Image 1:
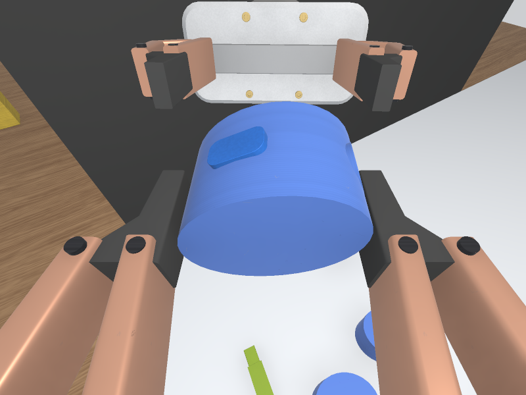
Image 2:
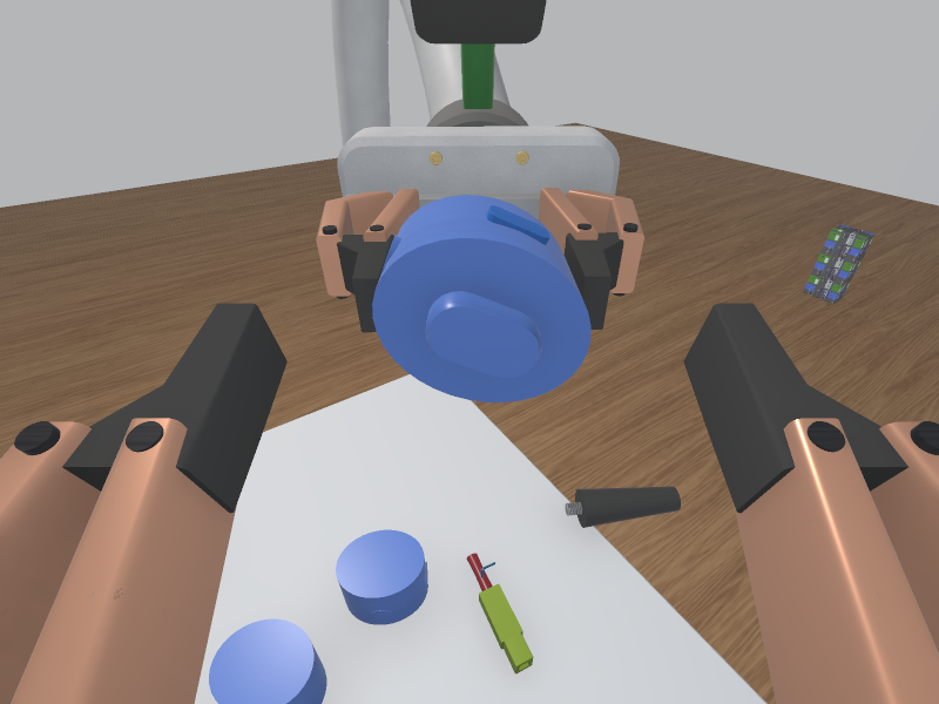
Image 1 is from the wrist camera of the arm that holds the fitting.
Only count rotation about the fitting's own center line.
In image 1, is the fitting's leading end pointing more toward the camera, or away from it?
away

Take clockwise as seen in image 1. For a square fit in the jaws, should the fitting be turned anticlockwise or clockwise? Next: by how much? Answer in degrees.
24° clockwise

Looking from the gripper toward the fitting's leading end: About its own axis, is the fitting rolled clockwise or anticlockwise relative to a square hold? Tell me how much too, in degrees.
24° anticlockwise

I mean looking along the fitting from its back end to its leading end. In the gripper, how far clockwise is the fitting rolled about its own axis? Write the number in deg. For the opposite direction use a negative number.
-24
